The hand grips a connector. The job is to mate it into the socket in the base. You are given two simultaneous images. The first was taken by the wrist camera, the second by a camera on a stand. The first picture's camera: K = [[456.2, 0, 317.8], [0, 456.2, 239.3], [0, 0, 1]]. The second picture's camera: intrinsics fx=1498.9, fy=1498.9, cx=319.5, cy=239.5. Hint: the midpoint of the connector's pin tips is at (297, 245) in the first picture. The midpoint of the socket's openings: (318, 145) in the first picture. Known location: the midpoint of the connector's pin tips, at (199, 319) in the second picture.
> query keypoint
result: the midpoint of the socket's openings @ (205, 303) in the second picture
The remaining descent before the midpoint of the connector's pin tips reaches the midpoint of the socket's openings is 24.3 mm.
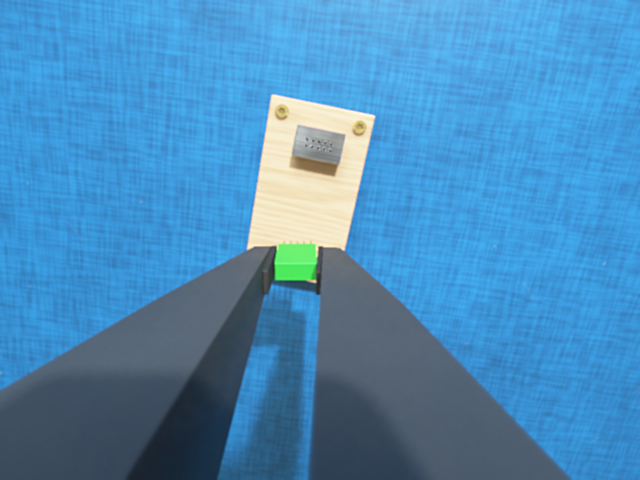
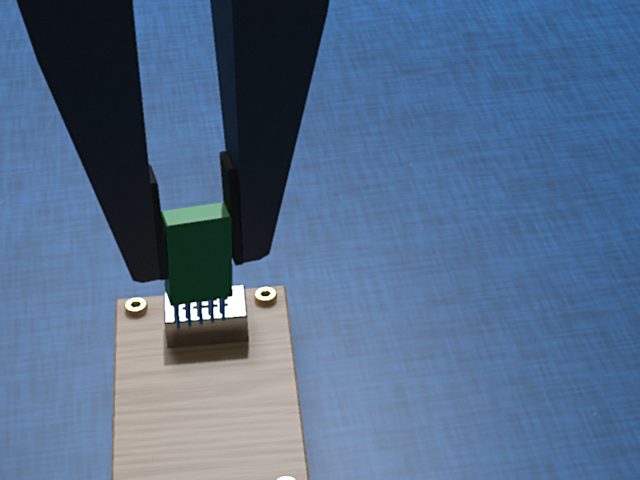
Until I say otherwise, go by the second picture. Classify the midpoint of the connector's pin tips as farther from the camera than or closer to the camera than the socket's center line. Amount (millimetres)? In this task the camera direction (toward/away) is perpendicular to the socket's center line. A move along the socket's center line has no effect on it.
36.4 mm closer

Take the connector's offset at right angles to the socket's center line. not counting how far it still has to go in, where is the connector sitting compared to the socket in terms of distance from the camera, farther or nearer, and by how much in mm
nearer, 36.4 mm

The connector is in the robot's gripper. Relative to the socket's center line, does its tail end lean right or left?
right

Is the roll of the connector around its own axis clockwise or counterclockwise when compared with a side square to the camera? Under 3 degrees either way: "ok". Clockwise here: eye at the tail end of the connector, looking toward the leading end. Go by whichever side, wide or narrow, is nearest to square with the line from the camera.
counterclockwise

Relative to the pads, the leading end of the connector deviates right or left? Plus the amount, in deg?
3 degrees left

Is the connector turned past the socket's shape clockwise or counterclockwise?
counterclockwise
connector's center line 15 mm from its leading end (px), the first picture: (296, 258)
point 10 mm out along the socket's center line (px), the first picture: (318, 147)
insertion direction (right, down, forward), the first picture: [0.02, -0.30, 0.96]
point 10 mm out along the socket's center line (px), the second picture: (201, 271)
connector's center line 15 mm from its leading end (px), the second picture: (197, 264)
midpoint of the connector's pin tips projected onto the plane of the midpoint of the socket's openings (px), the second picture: (208, 402)
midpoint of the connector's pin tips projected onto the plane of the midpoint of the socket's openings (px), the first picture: (301, 228)

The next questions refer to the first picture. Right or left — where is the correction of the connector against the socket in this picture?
Right
